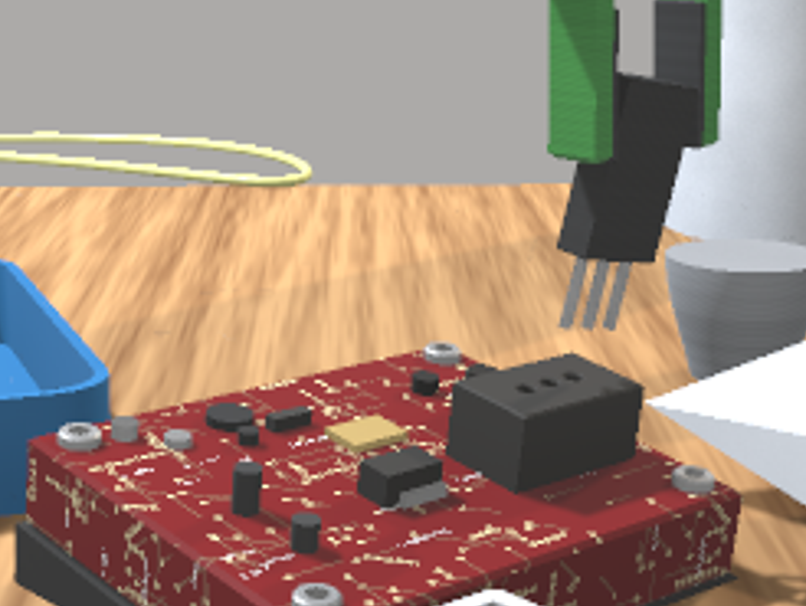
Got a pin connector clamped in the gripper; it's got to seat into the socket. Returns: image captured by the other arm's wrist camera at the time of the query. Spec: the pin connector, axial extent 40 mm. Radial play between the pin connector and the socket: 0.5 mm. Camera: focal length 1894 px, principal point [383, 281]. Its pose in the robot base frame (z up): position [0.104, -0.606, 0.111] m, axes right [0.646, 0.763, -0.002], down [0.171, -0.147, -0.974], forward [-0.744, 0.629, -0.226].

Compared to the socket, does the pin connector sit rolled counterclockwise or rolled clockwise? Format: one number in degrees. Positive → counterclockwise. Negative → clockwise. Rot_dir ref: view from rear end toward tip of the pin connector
0
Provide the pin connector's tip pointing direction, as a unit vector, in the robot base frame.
[-0.13, -0.18, -0.97]
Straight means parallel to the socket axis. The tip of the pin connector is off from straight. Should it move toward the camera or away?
away
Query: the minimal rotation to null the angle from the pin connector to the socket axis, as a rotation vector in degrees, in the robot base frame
[10, 0, -1]
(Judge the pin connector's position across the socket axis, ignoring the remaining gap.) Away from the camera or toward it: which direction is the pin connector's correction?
Toward the camera.
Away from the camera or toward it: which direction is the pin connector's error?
Away from the camera.
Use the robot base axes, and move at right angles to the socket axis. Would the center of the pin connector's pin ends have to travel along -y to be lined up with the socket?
Yes
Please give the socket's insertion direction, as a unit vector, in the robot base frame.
[-0.14, 0.00, -0.99]
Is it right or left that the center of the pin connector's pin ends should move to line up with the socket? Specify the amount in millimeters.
Left, 4.5 mm
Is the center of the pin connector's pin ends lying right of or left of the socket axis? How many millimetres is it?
Right, 4.5 mm
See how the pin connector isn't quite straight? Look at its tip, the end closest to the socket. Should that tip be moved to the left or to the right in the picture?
Right
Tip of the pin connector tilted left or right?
Left
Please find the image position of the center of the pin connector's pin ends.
[587, 328]
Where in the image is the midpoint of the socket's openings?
[550, 382]
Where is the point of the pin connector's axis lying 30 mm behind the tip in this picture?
[635, 140]
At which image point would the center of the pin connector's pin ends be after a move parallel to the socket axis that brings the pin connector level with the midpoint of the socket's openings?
[581, 372]
